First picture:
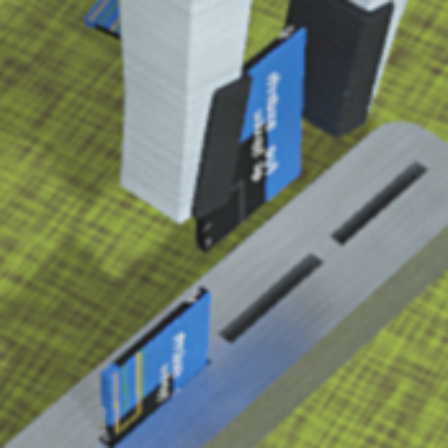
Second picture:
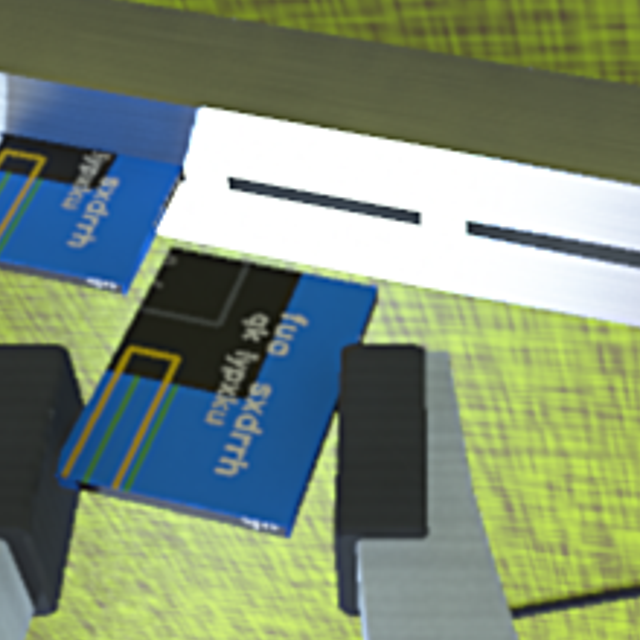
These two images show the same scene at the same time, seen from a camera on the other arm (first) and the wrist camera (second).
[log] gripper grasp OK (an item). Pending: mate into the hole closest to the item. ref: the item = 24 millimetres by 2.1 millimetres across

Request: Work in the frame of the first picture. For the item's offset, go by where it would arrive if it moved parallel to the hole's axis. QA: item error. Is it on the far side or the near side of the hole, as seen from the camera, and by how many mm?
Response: Far side, 4.1 mm
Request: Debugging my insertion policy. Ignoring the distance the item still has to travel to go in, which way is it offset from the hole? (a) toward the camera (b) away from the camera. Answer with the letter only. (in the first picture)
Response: b
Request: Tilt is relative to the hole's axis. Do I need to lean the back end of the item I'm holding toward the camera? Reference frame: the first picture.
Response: Yes.
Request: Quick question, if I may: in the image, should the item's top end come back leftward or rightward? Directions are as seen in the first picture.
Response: It should come back 3° rightward.
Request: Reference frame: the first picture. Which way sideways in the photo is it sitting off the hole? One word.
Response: left
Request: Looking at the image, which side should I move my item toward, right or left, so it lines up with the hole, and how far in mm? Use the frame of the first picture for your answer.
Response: Right, 5.4 mm
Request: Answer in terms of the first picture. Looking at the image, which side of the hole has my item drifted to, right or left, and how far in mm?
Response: Left, 5.4 mm
